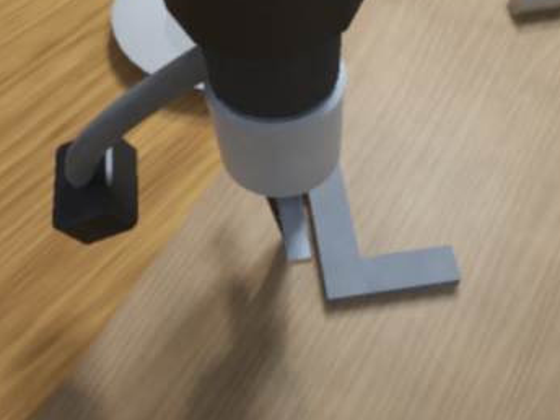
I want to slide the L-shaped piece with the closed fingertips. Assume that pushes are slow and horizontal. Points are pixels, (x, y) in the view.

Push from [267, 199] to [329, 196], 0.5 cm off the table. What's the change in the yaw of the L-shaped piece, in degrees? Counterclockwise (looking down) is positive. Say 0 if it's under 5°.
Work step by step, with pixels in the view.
In the view, it goes mostly right.
The center of mass is at [361, 245].
The push's line passes above the center of mass.
Pushing right, above the center of mass, turns it clockwise.
Answer: -13
